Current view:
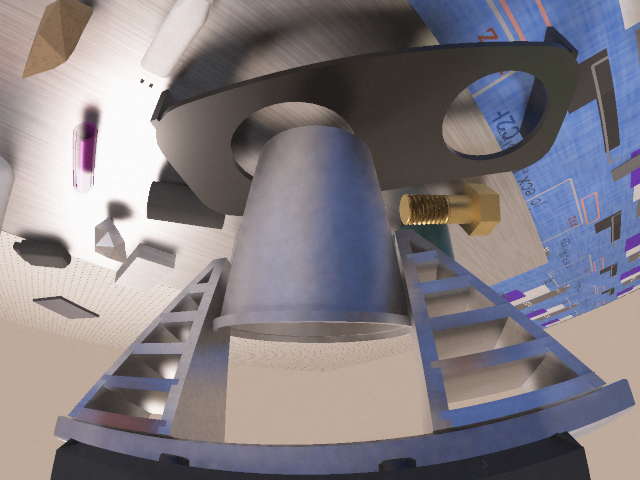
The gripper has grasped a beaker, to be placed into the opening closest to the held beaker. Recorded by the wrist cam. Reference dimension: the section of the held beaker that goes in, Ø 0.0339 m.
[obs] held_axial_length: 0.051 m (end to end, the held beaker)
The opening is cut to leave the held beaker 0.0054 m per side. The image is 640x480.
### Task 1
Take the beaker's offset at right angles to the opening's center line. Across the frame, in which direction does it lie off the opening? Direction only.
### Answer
right

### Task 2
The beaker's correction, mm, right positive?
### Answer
-7.0 mm

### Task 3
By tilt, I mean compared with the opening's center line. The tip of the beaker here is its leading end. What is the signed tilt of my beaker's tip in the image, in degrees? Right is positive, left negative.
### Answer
4.3°

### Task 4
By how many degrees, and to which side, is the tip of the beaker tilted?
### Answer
4.3° to the right

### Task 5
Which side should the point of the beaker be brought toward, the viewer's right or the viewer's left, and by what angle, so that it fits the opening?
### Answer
The viewer's left, 4.3°

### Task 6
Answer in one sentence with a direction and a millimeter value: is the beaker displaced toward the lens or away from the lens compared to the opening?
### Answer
It is displaced 10.7 mm toward the lens.

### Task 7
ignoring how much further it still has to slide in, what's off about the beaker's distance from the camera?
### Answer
it's too close

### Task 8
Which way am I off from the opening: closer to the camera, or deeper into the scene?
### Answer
Closer to the camera.

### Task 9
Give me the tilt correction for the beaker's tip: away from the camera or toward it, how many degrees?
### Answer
Away from the camera, 7.4°
